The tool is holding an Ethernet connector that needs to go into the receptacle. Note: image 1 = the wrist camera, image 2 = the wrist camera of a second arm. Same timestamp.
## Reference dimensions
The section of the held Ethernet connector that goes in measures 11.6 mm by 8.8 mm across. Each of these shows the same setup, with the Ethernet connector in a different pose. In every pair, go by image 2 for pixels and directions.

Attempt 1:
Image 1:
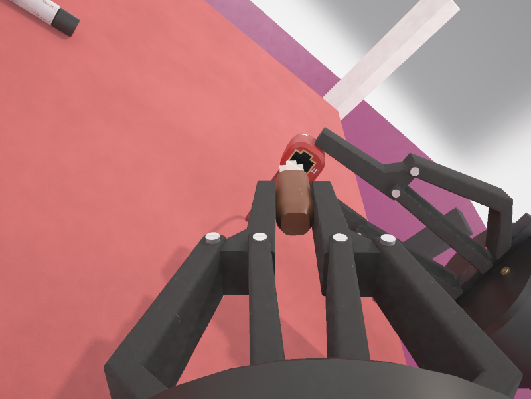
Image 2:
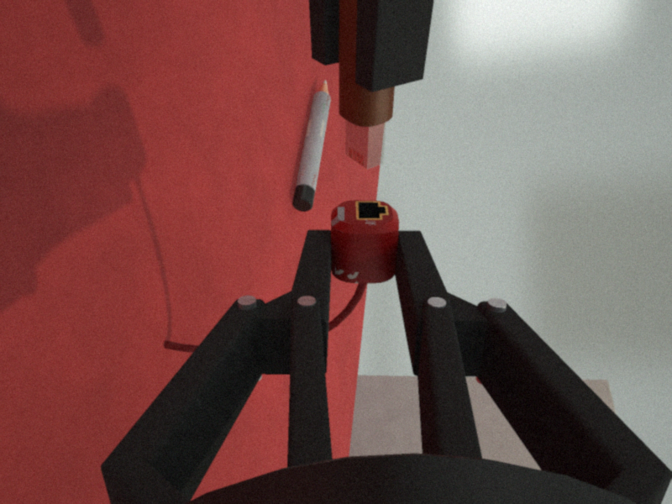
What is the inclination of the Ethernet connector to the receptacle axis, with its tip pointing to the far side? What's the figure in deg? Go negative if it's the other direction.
7
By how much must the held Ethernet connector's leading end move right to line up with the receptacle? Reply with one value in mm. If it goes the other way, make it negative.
2
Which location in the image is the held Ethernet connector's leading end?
[364, 159]
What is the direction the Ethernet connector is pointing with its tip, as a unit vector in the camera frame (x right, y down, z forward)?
[0.00, 0.78, 0.63]

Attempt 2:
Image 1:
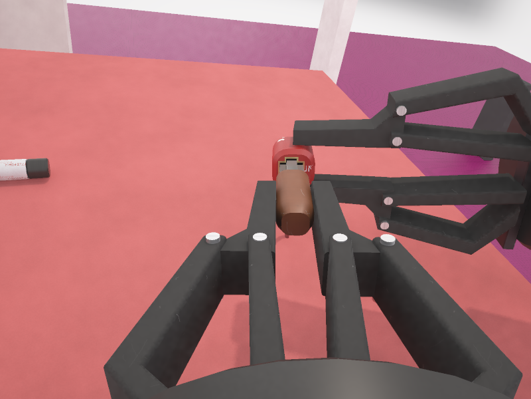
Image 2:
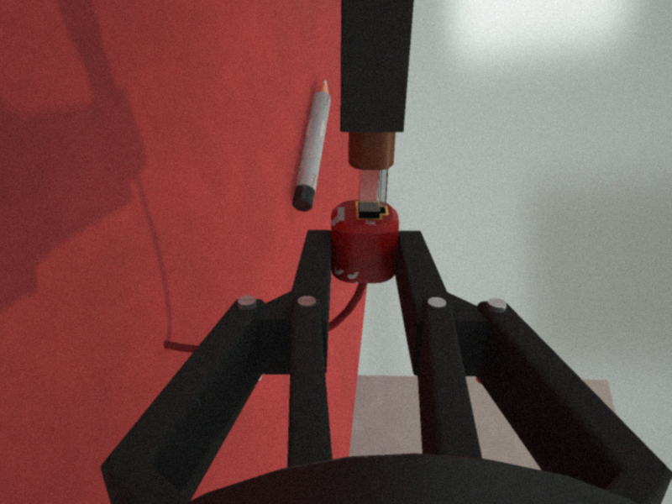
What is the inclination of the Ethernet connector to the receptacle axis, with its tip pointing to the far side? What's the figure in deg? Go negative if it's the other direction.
0
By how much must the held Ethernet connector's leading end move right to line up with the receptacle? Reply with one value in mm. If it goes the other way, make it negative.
0
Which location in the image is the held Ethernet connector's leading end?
[368, 204]
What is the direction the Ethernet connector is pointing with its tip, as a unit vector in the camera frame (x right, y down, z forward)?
[0.00, 0.85, 0.52]

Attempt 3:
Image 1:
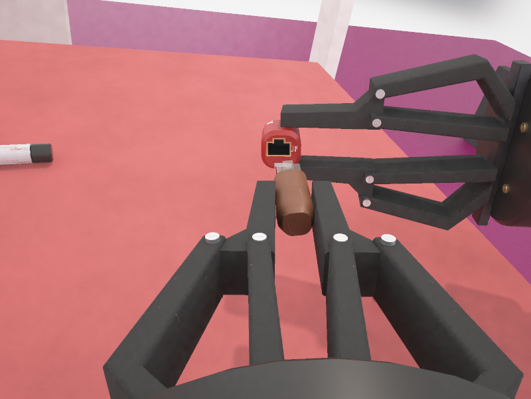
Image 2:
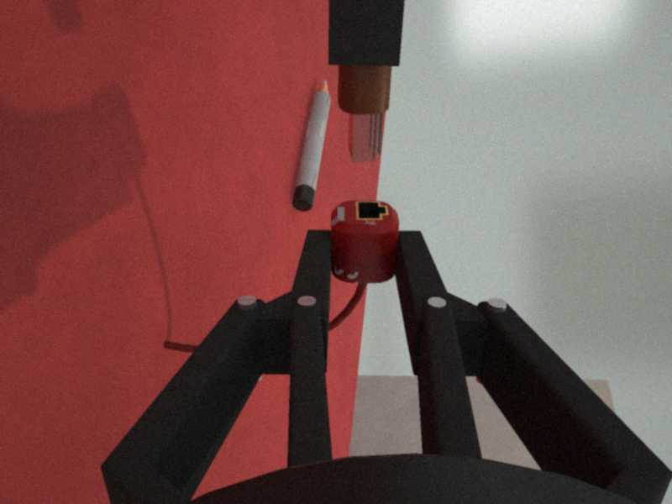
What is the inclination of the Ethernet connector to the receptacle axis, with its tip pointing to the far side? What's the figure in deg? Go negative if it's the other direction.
2
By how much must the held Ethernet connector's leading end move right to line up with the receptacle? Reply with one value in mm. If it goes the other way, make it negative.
3
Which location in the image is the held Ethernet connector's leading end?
[360, 154]
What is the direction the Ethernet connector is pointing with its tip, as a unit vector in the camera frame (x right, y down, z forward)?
[-0.01, 0.83, 0.56]
